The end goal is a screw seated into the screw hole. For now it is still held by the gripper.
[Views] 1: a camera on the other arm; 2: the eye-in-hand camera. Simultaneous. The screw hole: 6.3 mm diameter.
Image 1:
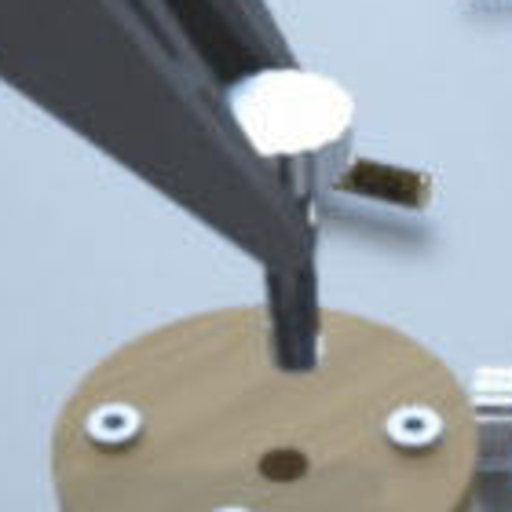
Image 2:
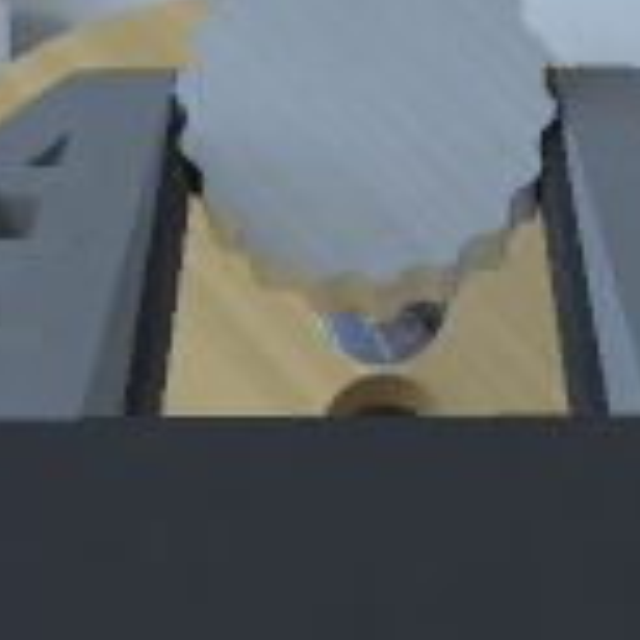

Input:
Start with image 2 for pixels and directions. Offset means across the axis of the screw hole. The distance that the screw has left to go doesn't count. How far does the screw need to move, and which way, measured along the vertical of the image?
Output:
2.5 mm toward the bottom

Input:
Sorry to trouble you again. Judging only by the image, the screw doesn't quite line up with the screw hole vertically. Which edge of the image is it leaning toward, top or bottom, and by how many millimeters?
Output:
Top, 2.5 mm

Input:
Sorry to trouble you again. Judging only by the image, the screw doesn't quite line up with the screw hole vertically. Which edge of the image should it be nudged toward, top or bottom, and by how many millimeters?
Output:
Bottom, 2.5 mm
